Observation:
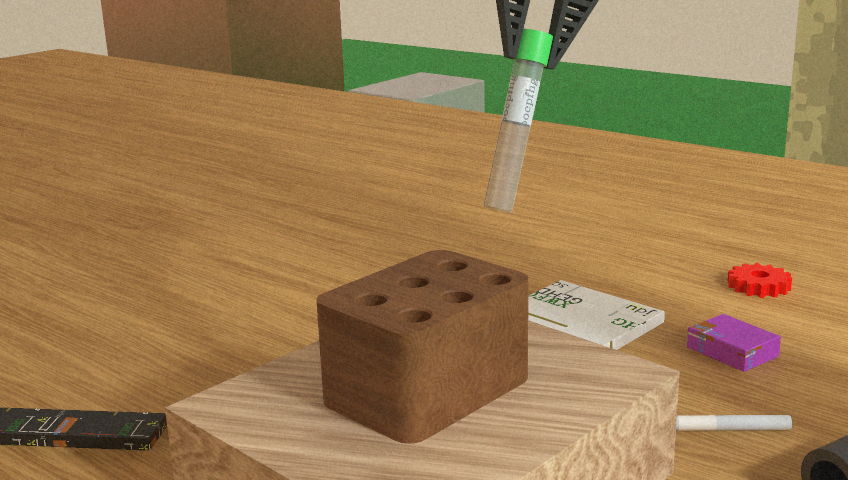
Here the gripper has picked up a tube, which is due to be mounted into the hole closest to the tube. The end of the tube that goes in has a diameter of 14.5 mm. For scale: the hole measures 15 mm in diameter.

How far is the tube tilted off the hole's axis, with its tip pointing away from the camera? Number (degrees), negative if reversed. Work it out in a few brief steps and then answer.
If it were straight, the tube would be seen about 72° from end-on
It's seen about 91° from end-on
Its top leans 91 - 72 = 19° away from the camera, so its tip points towards the camera
So: -19
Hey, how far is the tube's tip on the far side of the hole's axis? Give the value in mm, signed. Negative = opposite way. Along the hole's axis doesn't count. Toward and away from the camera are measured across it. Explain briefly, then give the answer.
Tip at (497, 210), hole at (495, 278)
Gap along the axis ≈ 36.4 mm
Pushed straight in, it lands at (497, 278)
Its miss has a component of 0.5 px towards the camera
Scale that way ≈ 0.75 px/mm
Offset = 0.5 / 0.75 = 0.7 mm
So: -0.7
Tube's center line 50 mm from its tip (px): (519, 110)
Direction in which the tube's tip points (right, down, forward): [-0.21, 0.98, 0.03]
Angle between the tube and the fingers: 0°
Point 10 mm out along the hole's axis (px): (495, 259)
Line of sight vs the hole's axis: 68°
